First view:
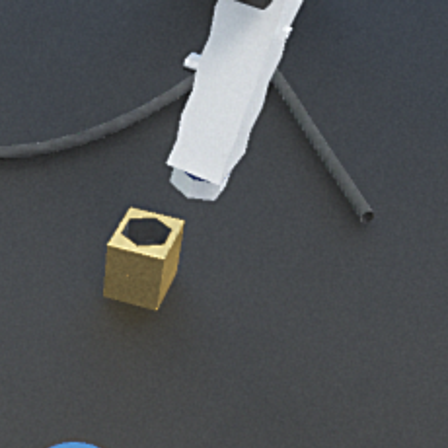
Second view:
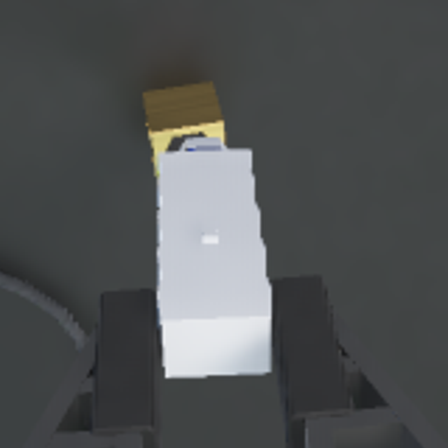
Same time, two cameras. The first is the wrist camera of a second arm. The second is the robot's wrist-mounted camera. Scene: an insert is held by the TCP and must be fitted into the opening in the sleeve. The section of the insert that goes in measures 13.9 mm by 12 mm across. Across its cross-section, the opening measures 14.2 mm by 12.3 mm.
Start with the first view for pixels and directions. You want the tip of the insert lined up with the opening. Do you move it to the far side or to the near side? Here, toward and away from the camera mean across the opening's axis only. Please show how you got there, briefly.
The first view: tip at [196, 185], opening at [146, 231]
The second view: tip at [203, 160], opening at [190, 154]
Let g be the gap along the axis, d the offset away from the first view's camera, and s the offset to the right in the first view
s ≈ 10.9 mm
In the first view it looks 11.9 mm out along the axis: 0.81 g + 0.59 d - 0.02 s = 11.9
In the second view it looks 2.5 mm across the axis (right is positive): -0.99 d - 0.15 s = 2.5
Solving: g = 18.0 mm, d = -4.2 mm
So: far side

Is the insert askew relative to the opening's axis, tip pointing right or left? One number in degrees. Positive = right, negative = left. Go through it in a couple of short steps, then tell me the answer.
Tip at [196, 185]
30 mm back along its center line: [238, 66]
If it were straight, that would be at [216, 66]
The difference has a component of 21.5 px right
At about 4.63 px/mm, that's 21.5 / 4.63 = 4.6 mm
Its tail end leans asin(4.6 / 30) = 9° that way, so its tip points left
So: -9

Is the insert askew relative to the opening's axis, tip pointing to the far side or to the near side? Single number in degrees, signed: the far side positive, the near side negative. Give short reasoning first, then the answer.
If it were straight, the insert would be seen about 57° from end-on
It's seen about 61° from end-on
Its tail end leans 61 - 57 = 4° to the far side, so its tip points to the near side
So: -4
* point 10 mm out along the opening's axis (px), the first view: [150, 199]
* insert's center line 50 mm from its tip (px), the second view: [213, 305]
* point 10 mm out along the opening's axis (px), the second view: [196, 180]
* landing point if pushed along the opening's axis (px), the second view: [192, 114]
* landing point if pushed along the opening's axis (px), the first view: [186, 245]
